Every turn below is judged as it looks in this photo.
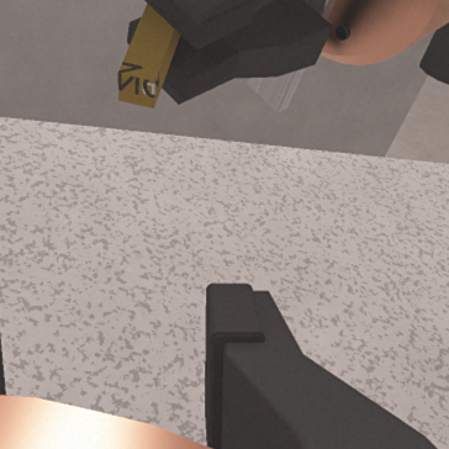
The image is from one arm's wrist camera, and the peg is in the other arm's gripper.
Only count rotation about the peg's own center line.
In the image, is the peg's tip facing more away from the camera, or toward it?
toward
